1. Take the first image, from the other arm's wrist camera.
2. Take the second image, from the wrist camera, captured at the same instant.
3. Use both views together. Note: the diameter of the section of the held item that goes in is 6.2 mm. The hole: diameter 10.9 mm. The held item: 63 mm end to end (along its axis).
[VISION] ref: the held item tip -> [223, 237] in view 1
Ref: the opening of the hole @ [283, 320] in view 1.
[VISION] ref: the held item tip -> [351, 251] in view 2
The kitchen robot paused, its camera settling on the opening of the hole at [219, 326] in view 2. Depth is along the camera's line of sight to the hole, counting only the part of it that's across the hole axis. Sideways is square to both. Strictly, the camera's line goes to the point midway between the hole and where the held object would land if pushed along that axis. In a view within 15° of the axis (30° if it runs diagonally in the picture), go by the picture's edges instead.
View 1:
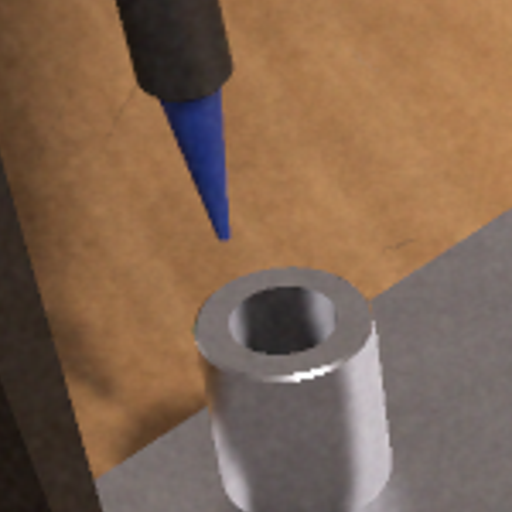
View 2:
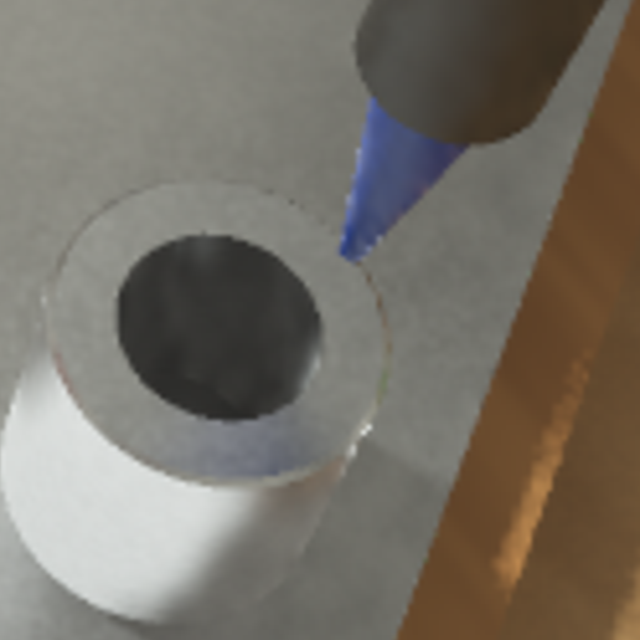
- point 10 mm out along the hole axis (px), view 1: [270, 239]
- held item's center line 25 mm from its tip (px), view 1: [170, 12]
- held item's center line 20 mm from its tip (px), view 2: [459, 48]
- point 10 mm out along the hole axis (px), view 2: [254, 241]
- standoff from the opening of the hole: 9.1 mm
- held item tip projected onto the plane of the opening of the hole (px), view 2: [315, 328]
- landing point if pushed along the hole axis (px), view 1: [236, 311]

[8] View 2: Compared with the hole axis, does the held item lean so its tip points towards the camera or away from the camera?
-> towards

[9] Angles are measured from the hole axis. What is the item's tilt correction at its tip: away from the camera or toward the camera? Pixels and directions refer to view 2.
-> The tip needs 2° away from the camera.

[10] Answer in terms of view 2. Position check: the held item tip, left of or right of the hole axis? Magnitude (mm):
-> right, 4.6 mm

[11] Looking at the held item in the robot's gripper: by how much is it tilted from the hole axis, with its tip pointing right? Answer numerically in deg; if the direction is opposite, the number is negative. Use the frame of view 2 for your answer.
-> -1
